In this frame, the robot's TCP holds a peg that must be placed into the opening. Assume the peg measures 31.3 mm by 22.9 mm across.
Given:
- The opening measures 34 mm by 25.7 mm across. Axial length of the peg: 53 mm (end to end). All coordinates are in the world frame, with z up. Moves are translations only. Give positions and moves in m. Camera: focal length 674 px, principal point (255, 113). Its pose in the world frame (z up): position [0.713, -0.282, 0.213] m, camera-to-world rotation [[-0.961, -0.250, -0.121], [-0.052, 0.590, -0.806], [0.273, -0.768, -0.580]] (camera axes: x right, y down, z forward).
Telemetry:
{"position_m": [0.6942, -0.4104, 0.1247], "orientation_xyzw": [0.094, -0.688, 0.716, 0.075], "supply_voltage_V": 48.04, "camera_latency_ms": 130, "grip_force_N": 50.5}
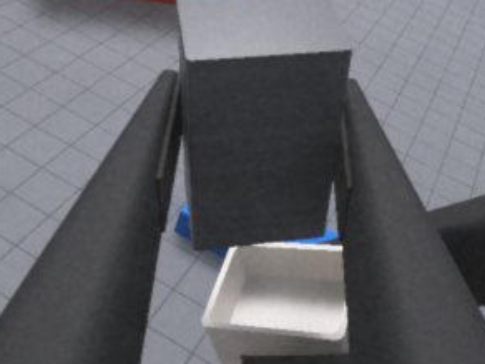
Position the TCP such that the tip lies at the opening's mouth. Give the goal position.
[0.6803, -0.4058, 0.1050]

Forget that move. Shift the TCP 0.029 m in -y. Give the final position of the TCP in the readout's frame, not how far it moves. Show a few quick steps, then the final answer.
Now at [0.6942, -0.4104, 0.1247]
Move by [0.0000, -0.0290, 0.0000]
x: 0.6942 + 0.0000 = 0.6942
y: -0.4104 - 0.0290 = -0.4394
z: 0.1247 + 0.0000 = 0.1247
=> [0.6942, -0.4394, 0.1247]

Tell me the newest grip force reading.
50.5 N
